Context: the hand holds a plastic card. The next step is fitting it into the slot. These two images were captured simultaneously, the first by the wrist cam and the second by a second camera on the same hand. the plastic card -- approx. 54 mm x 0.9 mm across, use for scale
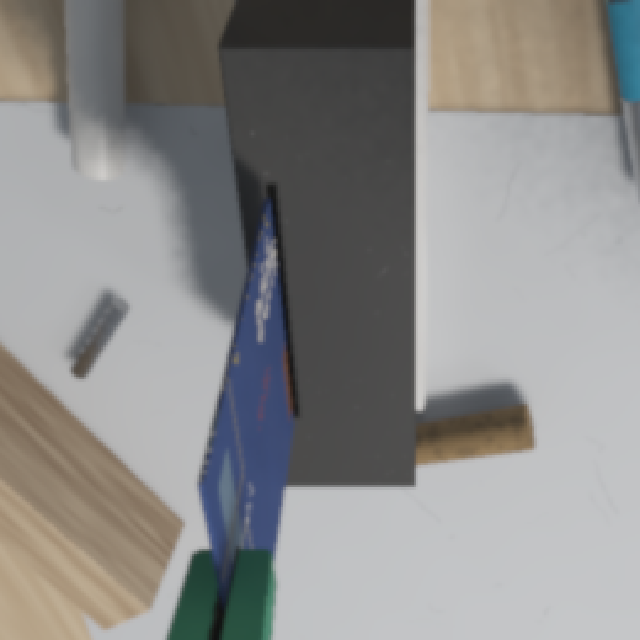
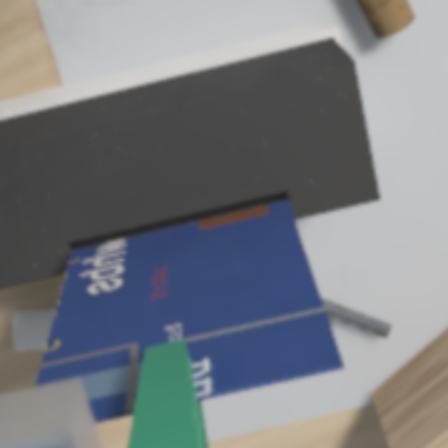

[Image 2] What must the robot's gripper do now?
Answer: It's lined up and straight, so slide it straight in.
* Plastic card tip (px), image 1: (280, 321)
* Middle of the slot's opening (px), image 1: (282, 310)
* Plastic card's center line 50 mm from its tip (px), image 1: (254, 471)
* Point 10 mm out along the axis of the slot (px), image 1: (278, 335)
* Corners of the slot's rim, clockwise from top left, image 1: (264, 186), (274, 186), (298, 414), (290, 414)
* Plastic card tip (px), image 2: (179, 227)
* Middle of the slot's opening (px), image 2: (177, 222)
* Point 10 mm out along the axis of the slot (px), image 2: (177, 236)
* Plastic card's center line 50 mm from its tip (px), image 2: (180, 312)
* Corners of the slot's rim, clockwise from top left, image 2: (70, 244), (284, 193), (286, 200), (72, 251)
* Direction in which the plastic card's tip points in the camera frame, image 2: [0.00, -0.35, 0.94]
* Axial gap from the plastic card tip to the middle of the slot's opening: 0.37 cm
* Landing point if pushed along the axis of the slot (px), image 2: (179, 222)
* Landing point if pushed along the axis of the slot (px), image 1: (282, 312)
